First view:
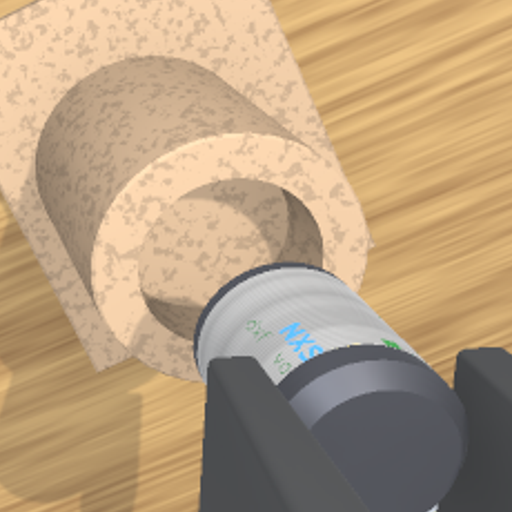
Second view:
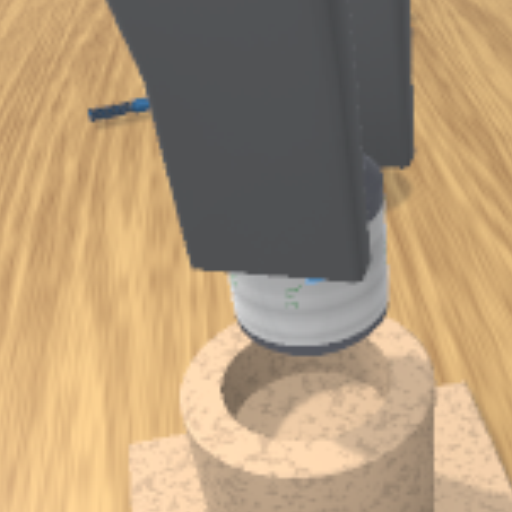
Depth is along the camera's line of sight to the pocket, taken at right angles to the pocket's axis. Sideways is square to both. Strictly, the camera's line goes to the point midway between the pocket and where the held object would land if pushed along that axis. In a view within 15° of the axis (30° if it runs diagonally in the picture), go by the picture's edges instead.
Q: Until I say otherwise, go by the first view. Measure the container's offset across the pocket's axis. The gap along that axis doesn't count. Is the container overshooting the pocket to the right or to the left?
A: left

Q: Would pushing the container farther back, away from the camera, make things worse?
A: Yes
